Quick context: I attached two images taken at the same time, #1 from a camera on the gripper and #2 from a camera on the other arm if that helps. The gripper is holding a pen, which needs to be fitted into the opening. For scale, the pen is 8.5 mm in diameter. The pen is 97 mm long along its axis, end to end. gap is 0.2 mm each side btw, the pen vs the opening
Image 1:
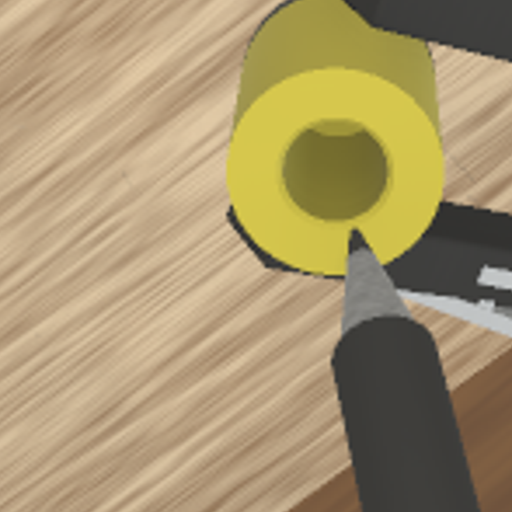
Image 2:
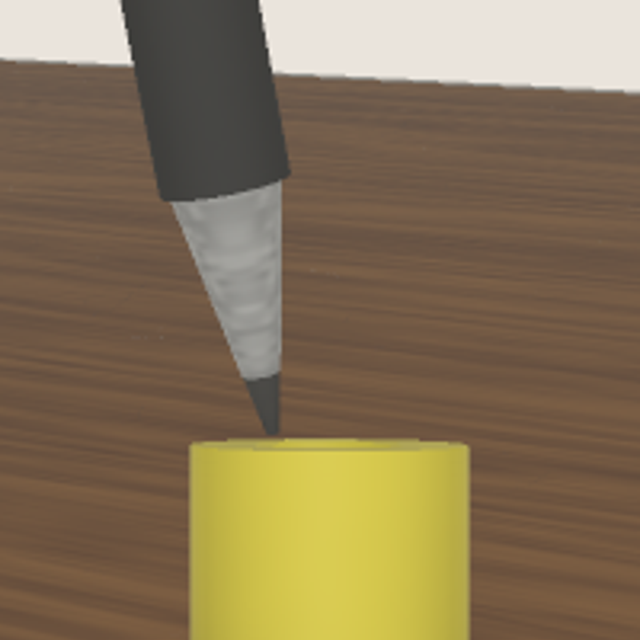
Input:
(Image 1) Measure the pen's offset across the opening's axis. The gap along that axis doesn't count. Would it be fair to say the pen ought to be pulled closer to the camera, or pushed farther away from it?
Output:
pulled
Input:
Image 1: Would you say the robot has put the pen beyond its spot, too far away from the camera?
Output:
Yes
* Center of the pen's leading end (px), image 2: (273, 433)
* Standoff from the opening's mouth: 0.9 mm
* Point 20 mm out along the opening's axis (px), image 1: (332, 262)
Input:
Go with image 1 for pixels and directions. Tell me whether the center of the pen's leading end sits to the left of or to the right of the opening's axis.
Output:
Right
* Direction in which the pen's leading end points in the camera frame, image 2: [0.19, 0.96, 0.21]
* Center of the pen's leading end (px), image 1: (354, 231)
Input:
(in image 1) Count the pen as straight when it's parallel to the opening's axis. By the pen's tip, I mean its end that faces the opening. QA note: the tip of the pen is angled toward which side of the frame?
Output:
Left
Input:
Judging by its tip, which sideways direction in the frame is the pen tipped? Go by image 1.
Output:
Left
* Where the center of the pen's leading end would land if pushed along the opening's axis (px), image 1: (354, 228)
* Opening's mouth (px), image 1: (335, 174)
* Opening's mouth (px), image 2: (328, 444)
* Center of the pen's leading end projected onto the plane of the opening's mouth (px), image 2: (273, 447)
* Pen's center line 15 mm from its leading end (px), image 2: (230, 211)
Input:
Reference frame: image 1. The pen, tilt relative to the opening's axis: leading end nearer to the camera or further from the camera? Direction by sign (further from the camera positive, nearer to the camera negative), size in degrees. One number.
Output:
-15
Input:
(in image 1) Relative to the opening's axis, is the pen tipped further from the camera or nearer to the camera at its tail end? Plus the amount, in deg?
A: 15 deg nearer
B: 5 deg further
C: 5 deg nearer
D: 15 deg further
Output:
D
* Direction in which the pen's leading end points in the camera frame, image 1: [-0.13, -0.66, 0.74]
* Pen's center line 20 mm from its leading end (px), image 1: (390, 383)
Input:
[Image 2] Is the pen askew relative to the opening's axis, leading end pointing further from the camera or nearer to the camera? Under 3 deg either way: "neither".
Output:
Further
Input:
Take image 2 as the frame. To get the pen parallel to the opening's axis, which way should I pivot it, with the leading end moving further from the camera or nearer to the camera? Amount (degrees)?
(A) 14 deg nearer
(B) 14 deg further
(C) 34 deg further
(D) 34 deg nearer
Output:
A
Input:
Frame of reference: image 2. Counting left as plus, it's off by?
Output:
3.7 mm
